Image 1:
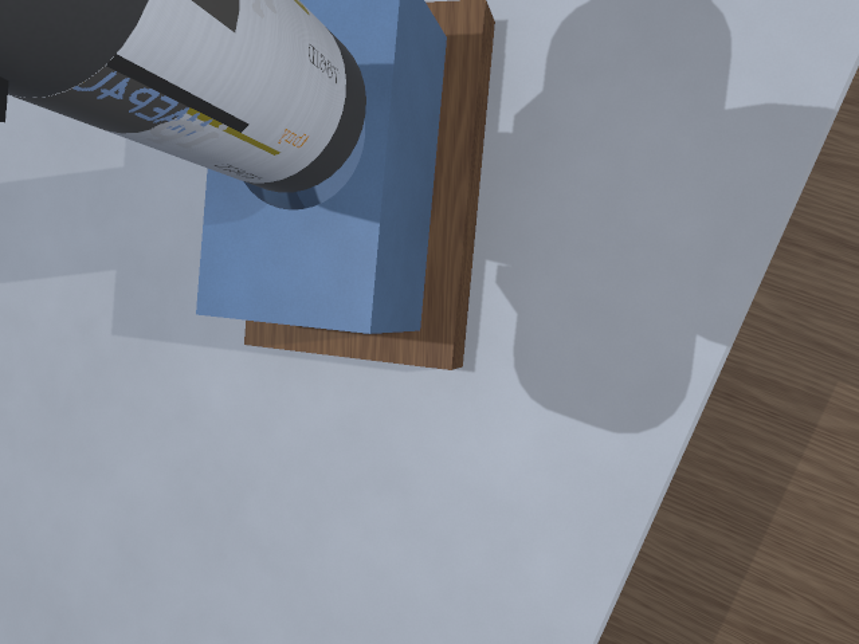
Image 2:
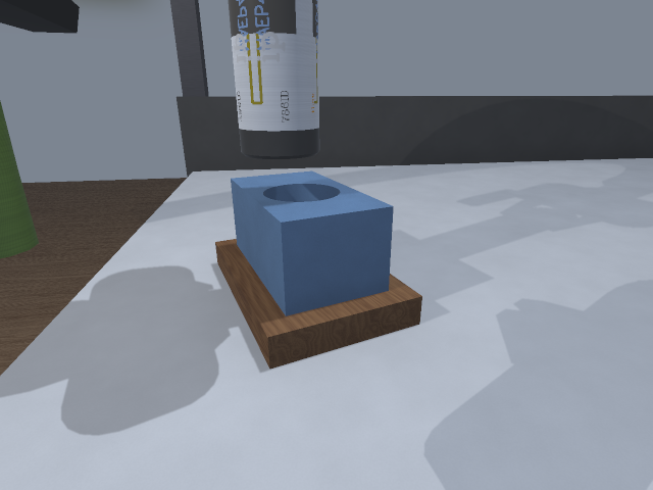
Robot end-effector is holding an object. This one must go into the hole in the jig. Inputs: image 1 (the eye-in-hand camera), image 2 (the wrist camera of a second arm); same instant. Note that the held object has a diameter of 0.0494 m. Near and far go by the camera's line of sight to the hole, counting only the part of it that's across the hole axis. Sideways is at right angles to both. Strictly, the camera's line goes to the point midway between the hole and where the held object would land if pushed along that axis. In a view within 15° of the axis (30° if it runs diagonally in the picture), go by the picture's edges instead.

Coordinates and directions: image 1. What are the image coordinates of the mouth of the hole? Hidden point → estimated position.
(296, 135)
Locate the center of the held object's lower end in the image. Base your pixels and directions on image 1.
(293, 112)
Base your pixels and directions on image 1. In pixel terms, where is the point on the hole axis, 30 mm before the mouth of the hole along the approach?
(247, 108)
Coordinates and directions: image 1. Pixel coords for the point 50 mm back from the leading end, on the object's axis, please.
(183, 42)
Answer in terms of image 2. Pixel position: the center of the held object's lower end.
(281, 153)
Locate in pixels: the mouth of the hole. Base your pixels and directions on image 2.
(301, 191)
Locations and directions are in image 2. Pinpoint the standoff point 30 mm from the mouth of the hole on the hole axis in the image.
(300, 146)
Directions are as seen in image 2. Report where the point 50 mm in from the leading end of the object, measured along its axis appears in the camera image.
(276, 67)
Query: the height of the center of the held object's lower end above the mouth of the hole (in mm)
26 mm
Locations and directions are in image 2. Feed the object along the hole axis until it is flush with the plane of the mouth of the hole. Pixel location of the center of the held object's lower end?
(282, 193)
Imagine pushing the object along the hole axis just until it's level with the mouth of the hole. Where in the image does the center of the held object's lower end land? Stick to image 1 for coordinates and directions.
(331, 136)
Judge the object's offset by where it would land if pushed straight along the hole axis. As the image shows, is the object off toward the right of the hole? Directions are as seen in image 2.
No
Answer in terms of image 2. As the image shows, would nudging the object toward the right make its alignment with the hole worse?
No
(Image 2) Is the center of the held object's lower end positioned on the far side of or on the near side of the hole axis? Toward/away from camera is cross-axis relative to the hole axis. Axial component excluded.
near side
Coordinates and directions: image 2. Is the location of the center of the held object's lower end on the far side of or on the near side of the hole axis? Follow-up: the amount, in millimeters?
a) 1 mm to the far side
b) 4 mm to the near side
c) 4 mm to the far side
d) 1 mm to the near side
b
